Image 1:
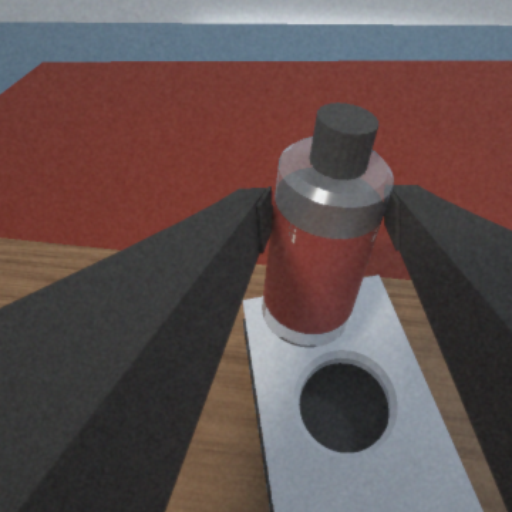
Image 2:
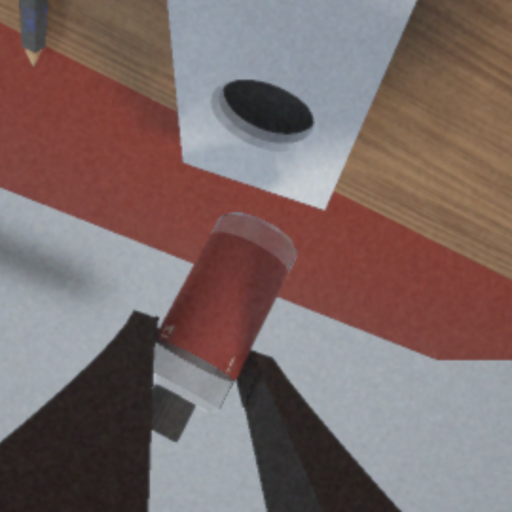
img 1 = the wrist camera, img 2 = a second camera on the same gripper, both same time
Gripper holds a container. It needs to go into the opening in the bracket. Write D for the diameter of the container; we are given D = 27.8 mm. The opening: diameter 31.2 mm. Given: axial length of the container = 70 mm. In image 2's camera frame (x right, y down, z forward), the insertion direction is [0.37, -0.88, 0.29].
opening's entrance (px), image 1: (345, 399)
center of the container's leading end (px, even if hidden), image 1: (305, 311)
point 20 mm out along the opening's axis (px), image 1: (351, 371)
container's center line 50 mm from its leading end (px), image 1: (332, 187)
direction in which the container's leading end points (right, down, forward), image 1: [-0.16, 0.78, 0.60]
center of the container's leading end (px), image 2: (260, 233)
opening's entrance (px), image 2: (263, 118)
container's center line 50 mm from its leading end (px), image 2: (187, 371)
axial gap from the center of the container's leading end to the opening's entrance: 29.4 mm
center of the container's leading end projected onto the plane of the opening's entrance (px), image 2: (289, 157)
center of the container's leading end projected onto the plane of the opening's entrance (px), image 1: (302, 357)

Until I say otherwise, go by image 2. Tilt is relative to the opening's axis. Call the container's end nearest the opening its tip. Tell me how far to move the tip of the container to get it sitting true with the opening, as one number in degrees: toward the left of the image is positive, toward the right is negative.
6°

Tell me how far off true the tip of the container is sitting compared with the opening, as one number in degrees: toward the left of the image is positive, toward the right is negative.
-6°

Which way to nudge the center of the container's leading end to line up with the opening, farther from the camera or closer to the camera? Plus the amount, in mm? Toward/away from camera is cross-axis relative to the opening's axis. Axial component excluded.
closer, 16.6 mm

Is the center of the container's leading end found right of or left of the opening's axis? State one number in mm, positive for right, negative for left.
12.4

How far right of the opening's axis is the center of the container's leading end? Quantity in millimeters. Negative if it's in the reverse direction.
12.4

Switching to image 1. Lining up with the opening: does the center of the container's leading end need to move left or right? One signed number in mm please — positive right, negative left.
16.7

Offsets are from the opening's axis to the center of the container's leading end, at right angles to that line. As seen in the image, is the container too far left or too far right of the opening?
Too far left
